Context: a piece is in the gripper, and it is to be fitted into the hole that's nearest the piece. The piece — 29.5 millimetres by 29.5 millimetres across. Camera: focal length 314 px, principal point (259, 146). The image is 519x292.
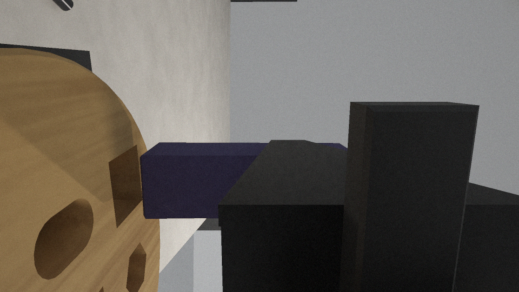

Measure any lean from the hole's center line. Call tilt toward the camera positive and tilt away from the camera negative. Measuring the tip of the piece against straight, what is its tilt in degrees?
+4°

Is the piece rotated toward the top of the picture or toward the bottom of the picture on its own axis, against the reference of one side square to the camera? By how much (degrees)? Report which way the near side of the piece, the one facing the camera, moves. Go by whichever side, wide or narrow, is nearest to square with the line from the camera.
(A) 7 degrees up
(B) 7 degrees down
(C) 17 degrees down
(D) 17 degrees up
C

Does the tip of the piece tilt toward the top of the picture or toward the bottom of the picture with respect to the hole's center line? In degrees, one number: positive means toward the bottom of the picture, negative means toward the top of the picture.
0

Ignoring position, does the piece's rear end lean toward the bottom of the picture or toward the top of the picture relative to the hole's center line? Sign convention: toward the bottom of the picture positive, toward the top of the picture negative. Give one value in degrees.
0

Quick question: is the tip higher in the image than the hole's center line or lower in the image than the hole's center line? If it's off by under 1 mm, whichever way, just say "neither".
higher

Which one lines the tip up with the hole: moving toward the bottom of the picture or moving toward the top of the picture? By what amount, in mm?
down, 2.7 mm

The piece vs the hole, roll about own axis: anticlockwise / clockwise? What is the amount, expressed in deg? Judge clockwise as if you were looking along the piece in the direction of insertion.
clockwise, 3 degrees

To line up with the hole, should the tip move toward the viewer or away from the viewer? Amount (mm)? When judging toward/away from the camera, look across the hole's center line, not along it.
toward, 6.8 mm

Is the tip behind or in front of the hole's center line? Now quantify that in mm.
behind, 6.8 mm
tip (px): (150, 177)
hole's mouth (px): (127, 183)
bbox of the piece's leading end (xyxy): [139, 144, 158, 215]
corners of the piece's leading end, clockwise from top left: (139, 157), (156, 144), (158, 194), (143, 215)
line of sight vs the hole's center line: 67 degrees
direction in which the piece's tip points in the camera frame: [-1.00, 0.00, -0.06]
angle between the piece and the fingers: 93 degrees
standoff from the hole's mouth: 8.1 mm
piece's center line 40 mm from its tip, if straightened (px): (232, 178)
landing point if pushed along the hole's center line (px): (133, 177)
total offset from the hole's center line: 7.3 mm
